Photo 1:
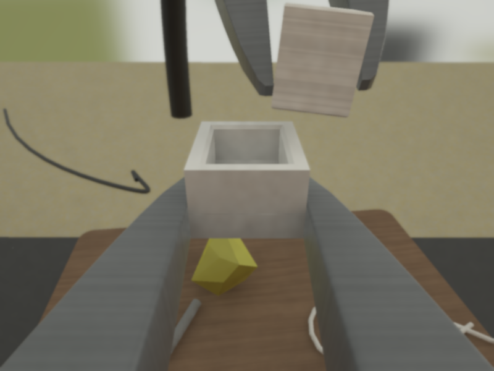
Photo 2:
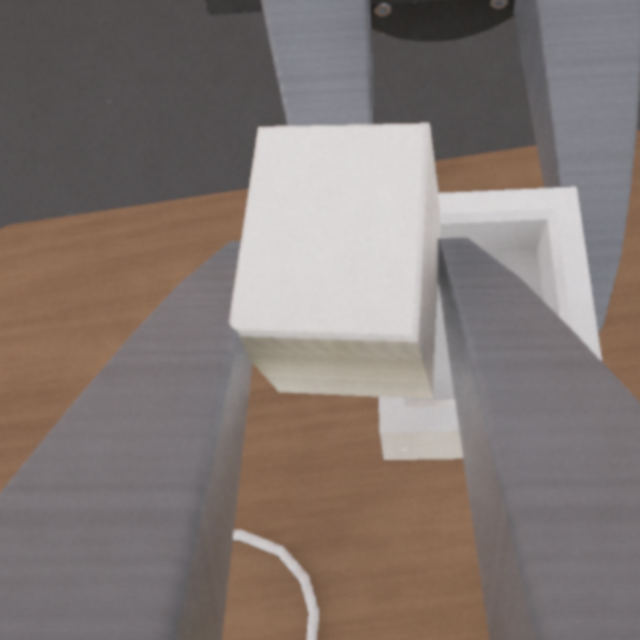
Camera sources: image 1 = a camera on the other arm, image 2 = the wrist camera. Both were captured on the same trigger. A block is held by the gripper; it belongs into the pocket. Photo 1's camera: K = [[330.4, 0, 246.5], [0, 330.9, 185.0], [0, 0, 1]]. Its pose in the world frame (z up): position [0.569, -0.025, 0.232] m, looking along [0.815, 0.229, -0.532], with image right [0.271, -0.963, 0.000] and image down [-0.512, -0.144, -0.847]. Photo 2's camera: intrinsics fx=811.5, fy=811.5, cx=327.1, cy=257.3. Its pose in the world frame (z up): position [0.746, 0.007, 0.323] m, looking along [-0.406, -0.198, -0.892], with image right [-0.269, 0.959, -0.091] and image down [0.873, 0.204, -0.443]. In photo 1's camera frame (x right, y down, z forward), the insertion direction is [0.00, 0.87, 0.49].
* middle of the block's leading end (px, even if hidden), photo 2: [362, 302]
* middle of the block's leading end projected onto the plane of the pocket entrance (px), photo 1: [303, 137]

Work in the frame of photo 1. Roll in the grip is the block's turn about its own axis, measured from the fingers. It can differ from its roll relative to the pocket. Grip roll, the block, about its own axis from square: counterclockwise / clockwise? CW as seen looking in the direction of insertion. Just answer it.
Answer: clockwise

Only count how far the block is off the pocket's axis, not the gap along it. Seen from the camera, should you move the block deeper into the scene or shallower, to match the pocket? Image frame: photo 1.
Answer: Shallower

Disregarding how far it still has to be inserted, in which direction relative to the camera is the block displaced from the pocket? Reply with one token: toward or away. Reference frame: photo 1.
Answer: away
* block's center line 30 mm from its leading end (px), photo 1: [322, 10]

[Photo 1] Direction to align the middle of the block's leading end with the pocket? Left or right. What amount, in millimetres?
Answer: left, 21.9 mm

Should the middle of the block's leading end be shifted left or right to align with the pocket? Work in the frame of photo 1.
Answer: left

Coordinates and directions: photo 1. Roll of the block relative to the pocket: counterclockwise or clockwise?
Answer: clockwise
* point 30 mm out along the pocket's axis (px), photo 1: [247, 59]
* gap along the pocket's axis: 14.8 mm
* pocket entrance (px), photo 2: [483, 303]
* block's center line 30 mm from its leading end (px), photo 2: [332, 227]
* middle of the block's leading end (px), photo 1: [306, 100]
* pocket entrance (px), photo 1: [247, 141]
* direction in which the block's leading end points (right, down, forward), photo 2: [0.18, 0.41, 0.90]
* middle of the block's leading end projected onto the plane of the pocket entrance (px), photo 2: [366, 330]
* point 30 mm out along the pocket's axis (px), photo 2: [499, 236]
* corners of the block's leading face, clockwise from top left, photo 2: [304, 220], [437, 221], [429, 395], [284, 389]
